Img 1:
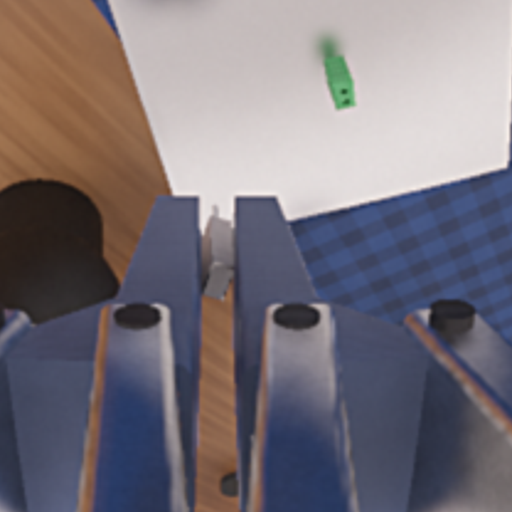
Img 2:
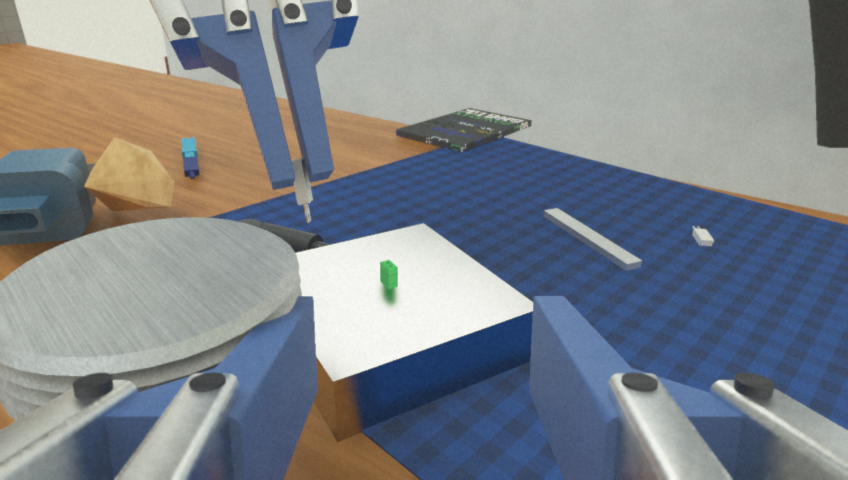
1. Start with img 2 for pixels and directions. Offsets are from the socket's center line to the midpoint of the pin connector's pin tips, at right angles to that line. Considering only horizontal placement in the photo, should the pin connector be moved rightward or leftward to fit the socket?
It should be moved rightward.
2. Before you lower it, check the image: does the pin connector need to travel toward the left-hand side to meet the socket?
No
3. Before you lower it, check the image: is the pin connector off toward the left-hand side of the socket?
Yes
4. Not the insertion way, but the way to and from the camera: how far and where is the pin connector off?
9.8 mm too close to the camera
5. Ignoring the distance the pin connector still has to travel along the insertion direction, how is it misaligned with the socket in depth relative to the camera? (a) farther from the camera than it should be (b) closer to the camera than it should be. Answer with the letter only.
b
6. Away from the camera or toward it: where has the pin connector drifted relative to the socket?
Toward it
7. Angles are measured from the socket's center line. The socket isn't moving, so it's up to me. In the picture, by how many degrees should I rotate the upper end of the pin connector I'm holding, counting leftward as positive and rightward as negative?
-7°
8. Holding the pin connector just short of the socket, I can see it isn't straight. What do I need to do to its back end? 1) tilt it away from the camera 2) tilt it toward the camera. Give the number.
2
